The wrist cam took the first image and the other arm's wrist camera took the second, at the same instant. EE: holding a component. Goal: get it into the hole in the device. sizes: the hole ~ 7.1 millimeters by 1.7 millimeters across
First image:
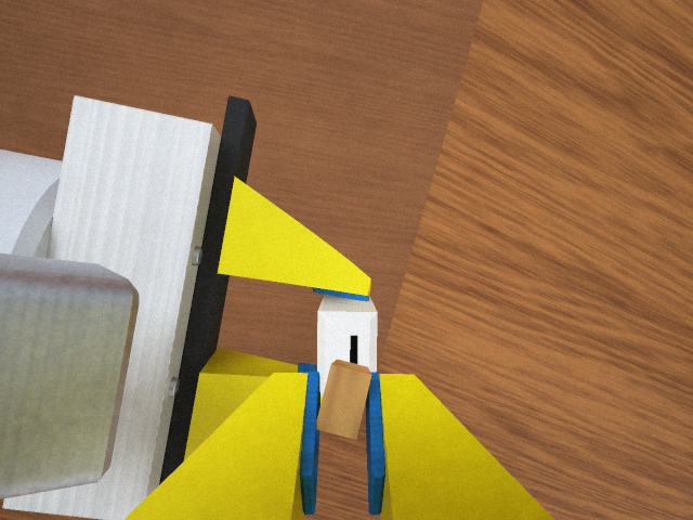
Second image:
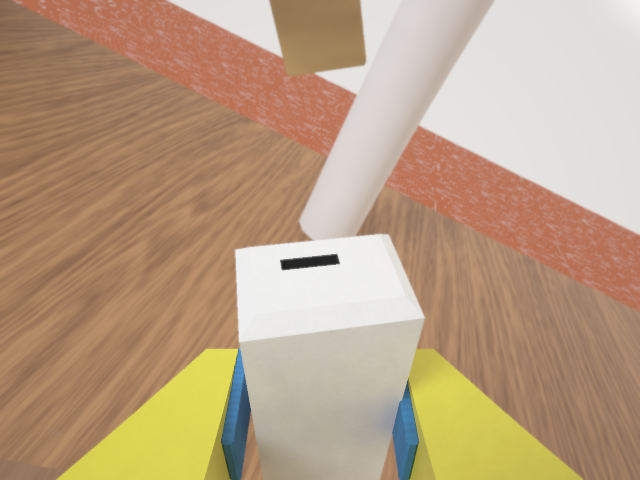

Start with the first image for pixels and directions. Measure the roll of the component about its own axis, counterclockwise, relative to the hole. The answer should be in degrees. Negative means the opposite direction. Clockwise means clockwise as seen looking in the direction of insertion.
-13
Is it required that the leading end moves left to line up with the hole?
no
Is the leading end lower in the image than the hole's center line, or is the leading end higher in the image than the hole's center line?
lower
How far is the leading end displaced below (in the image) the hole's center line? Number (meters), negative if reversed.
0.0011
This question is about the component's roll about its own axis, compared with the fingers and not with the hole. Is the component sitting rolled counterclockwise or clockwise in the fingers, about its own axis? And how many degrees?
14° clockwise
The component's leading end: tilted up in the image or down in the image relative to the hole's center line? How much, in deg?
12° down
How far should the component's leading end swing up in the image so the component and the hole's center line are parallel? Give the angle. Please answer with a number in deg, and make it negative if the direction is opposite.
12
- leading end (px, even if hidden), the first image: [346, 383]
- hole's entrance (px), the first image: [353, 350]
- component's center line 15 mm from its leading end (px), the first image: [345, 391]
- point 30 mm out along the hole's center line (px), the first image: [356, 386]
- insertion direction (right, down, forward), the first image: [0.00, -0.03, 1.00]
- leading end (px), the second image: [326, 67]
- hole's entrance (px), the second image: [310, 261]
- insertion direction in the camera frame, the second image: [-0.02, 0.75, 0.66]
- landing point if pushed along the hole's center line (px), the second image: [321, 271]
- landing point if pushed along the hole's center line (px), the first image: [346, 354]
